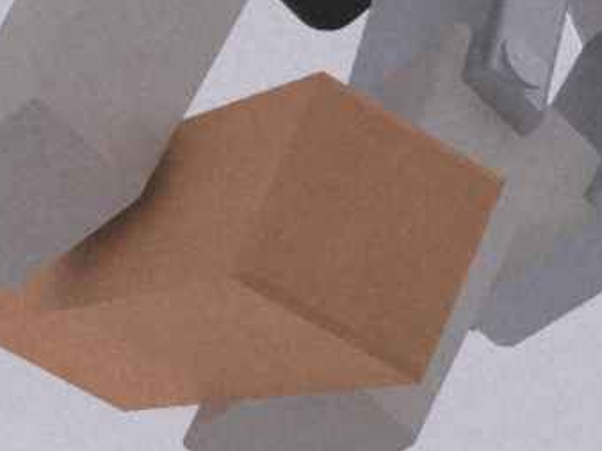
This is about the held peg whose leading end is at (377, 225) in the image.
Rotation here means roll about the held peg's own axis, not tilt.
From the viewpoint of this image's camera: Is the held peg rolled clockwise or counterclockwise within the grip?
Counterclockwise

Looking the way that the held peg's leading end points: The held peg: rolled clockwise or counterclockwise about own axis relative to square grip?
Clockwise
